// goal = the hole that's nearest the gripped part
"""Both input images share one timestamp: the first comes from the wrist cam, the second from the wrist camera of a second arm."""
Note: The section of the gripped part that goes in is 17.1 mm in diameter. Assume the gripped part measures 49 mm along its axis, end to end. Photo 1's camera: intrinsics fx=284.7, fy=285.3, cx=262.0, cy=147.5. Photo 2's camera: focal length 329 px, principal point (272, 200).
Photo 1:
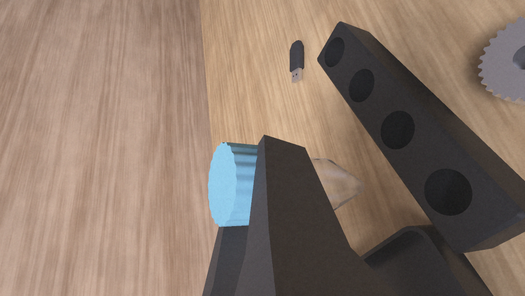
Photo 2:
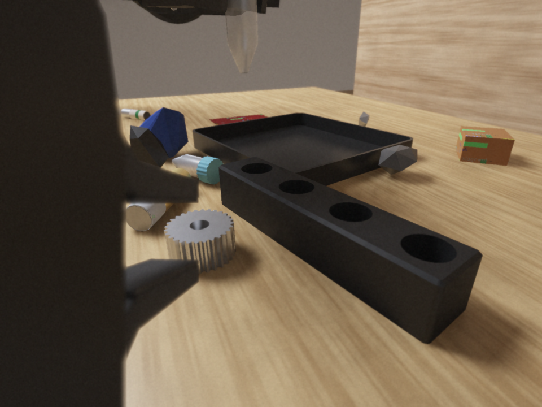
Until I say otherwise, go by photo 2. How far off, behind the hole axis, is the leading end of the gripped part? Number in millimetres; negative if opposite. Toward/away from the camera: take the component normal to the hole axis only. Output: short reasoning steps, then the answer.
Photo 2: leading end at (243, 72), hole at (256, 168)
Photo 1: leading end at (359, 186), hole at (446, 191)
Let g be the gap along the axis, d the offset away from photo 2's camera, and s the offset to the right in photo 2
s ≈ -5.5 mm
In photo 2 it looks 55.2 mm out along the axis: 0.94 g + 0.34 d = 55.2
In photo 1 it looks -1.4 mm across the axis (down is positive): 1.0 d + 0.04 s = -1.4
Solving: g = 59.2 mm, d = -1.2 mm
Final answer: -1.2
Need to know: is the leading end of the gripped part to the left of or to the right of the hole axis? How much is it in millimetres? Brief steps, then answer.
Leading end at (243, 72), hole at (256, 168)
Gap along the axis ≈ 59.1 mm
Pushed straight in, it lands at (248, 169)
Its miss has a component of 8.4 px to the left
Scale that way ≈ 1.52 px/mm
Offset = 8.4 / 1.52 = 5.5 mm
Final answer: Left, 5.5 mm
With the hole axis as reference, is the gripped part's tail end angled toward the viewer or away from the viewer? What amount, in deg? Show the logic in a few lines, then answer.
If it were straight, the gripped part would be seen about 86° from end-on
It's seen about 86° from end-on
Its tail end leans 86 - 86 = 0°
Final answer: 0°
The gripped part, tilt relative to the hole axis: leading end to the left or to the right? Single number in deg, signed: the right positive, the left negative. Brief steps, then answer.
Leading end at (243, 72)
30 mm back along its center line: (241, 13)
If it were straight, that would be at (241, 13)
The difference has a component of 0.0 px to the right
At about 1.86 px/mm, that's 0.0 / 1.86 = 0.0 mm
Its tail end leans asin(0.0 / 30) = 0° that way
Final answer: 0
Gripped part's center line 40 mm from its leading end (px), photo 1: (252, 184)
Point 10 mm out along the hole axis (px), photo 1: (432, 191)
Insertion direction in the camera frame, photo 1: [0.88, 0.08, 0.46]
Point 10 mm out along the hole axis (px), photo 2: (256, 153)
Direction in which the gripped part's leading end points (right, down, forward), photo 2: [0.01, 0.90, 0.43]
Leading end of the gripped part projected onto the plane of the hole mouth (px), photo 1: (459, 188)
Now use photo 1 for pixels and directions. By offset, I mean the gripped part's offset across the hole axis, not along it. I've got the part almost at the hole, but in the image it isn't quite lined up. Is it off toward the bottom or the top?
top
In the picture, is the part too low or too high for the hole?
It's too high in the picture.
